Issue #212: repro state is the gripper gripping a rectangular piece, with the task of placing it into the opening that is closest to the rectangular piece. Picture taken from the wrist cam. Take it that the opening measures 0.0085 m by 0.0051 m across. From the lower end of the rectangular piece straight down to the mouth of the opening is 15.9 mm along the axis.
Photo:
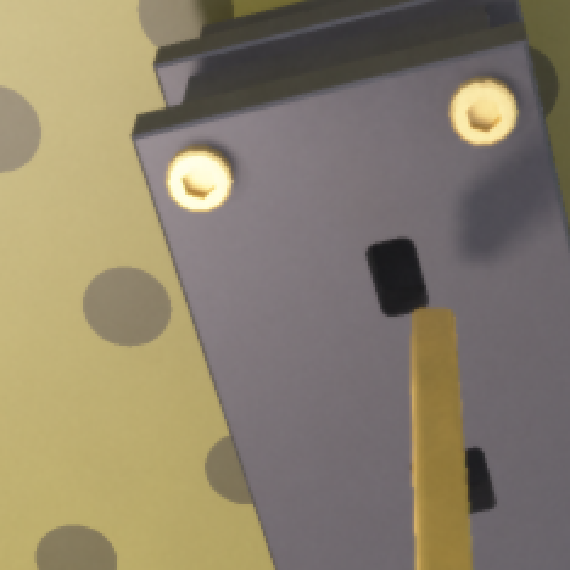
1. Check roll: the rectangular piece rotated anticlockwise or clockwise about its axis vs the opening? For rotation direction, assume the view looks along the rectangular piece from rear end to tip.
Clockwise
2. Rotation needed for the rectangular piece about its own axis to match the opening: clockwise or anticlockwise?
Anticlockwise
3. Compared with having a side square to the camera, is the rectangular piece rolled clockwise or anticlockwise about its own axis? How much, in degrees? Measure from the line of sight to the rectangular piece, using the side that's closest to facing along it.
Clockwise, 3.6°
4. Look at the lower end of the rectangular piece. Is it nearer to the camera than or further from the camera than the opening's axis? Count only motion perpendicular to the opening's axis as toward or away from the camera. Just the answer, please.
Nearer
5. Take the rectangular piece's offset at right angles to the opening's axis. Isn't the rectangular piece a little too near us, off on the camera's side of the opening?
Yes
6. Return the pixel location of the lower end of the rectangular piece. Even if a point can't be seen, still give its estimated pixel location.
(432, 342)
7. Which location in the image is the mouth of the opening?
(397, 277)
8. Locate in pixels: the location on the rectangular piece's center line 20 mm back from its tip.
(437, 449)
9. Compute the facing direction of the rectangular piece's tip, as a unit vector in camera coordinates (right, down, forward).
[0.01, -0.50, 0.87]
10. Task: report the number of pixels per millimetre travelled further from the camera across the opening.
9.0
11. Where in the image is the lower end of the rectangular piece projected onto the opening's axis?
(398, 349)
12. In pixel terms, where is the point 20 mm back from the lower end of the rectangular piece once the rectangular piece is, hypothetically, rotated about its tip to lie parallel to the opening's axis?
(437, 449)
